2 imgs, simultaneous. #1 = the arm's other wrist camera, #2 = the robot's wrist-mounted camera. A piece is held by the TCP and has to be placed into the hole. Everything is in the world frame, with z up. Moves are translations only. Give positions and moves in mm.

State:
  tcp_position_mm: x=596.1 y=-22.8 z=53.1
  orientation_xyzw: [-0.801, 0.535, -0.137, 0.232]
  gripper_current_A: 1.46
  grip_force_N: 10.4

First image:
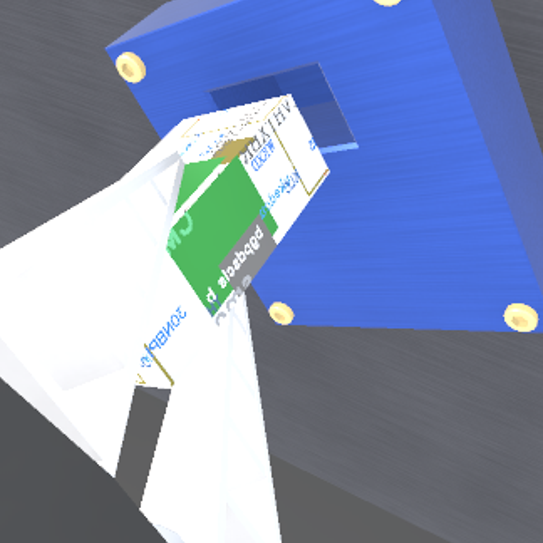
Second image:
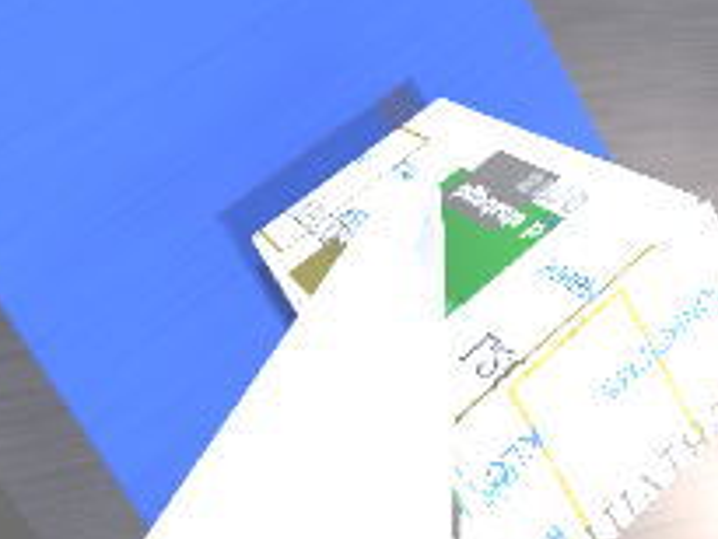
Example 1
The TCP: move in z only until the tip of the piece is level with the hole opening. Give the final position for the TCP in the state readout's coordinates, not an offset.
x=596.1 y=-22.8 z=43.5

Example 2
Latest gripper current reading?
1.46 A
